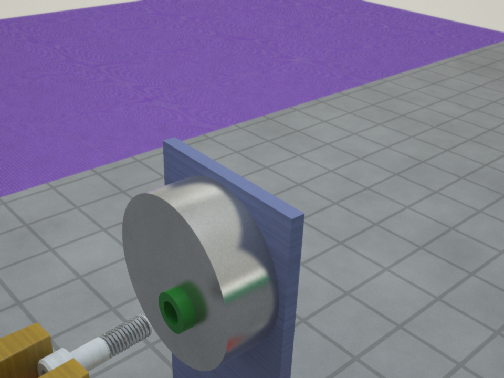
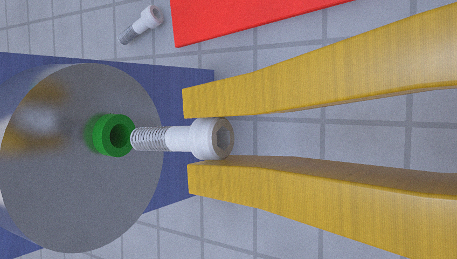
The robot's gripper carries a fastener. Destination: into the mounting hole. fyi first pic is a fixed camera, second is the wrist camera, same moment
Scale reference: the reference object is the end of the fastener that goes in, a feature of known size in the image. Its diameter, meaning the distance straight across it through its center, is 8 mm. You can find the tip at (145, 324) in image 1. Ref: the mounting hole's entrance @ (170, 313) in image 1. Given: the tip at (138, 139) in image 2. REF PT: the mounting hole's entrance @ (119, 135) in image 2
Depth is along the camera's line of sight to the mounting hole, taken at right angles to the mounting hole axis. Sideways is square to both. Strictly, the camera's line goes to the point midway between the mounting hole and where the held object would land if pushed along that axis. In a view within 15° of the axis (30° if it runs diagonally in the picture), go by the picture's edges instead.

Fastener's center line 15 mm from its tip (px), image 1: (105, 346)
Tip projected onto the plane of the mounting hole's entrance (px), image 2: (119, 136)
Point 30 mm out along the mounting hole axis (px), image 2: (184, 144)
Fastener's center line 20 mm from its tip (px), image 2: (183, 138)
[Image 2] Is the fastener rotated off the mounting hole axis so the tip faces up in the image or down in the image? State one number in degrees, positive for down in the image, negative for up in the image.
5.5
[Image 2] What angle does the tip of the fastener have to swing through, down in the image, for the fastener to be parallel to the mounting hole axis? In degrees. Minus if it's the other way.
-5.5
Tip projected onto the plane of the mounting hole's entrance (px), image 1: (170, 312)
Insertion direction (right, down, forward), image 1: [0.76, -0.29, 0.58]
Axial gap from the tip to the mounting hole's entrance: 9.8 mm
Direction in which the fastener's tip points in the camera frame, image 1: [0.70, -0.32, 0.65]
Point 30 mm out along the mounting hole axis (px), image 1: (88, 352)
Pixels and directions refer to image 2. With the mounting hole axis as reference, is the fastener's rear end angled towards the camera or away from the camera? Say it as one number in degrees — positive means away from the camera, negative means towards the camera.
-1.8
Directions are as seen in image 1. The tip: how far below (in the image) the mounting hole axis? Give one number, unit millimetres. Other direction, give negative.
-0.3
